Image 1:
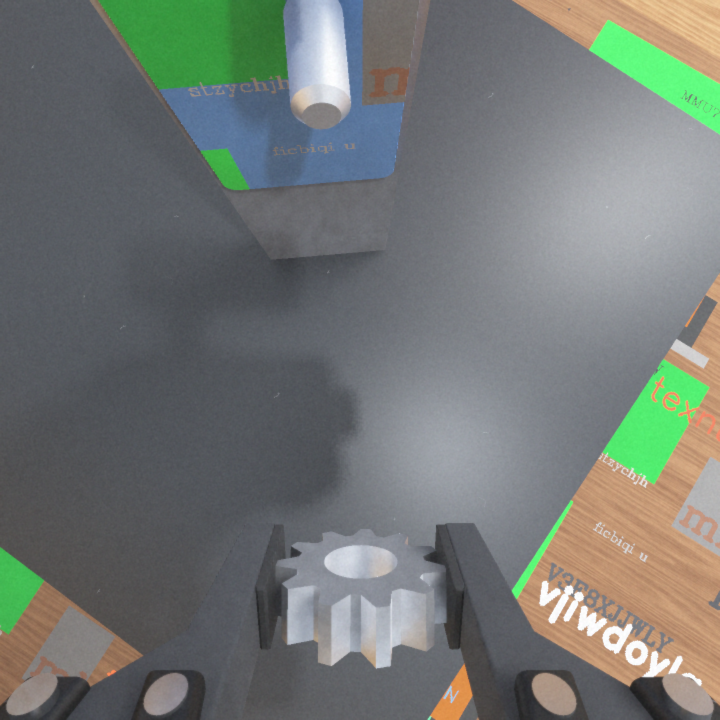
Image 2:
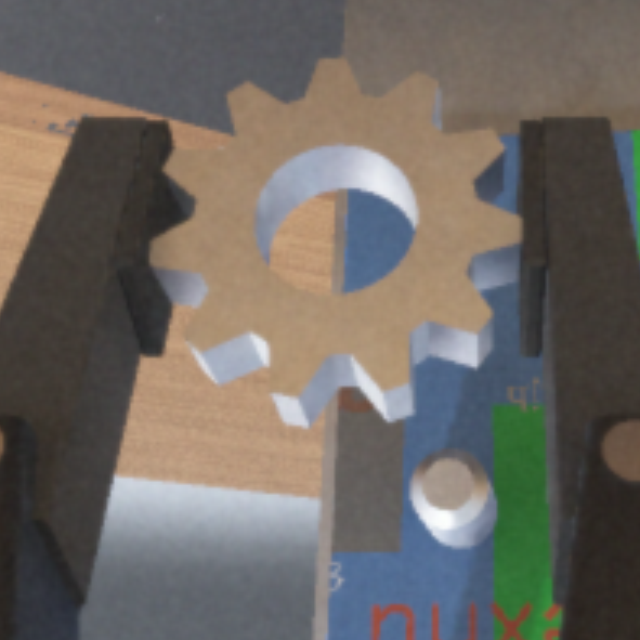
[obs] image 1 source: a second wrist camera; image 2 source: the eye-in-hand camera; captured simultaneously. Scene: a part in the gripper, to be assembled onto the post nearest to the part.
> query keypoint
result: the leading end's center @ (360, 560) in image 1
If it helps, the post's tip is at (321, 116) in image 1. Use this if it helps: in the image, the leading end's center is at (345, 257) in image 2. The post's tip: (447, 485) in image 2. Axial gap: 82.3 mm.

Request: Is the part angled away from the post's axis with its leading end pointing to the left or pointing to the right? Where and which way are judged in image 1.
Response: right
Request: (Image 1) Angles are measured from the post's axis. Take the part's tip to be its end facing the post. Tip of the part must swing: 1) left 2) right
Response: 1
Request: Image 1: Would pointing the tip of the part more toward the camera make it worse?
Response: Yes
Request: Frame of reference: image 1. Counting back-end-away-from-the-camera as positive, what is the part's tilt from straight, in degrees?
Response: 2 degrees
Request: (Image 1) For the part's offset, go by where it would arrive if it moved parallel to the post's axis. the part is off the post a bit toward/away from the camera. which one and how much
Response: away, 3.4 mm
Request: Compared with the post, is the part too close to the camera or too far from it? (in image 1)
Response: Too far
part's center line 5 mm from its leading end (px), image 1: (360, 588)
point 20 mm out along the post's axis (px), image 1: (330, 220)
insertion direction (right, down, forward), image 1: [-0.09, -0.99, 0.07]
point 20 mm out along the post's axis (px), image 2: (431, 453)
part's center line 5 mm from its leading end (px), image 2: (339, 234)
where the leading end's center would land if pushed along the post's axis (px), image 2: (446, 461)
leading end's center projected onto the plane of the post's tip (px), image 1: (324, 128)
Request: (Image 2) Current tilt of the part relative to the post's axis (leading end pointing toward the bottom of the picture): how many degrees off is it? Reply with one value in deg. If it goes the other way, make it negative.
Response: +1
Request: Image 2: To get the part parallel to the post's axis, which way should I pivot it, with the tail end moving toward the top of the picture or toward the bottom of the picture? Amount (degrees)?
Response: down, 1 deg
